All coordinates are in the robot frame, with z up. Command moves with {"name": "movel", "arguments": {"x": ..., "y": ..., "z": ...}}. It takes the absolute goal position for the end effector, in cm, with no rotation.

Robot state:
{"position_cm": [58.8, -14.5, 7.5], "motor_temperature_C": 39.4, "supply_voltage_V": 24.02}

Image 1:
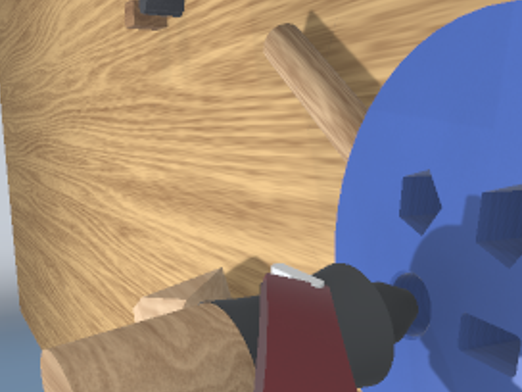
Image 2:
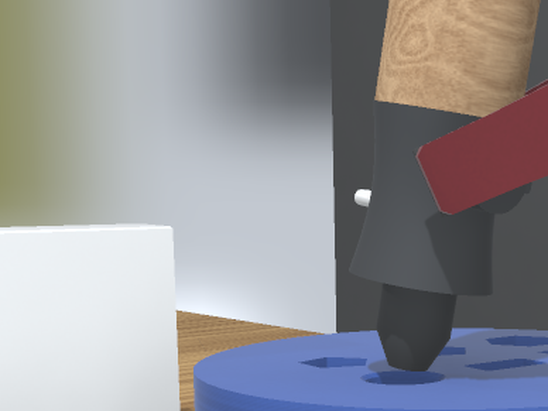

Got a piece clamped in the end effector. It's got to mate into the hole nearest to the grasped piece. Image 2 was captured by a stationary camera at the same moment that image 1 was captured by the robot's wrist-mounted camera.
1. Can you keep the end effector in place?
{"name": "movel", "arguments": {"x": 58.8, "y": -14.5, "z": 7.5}}
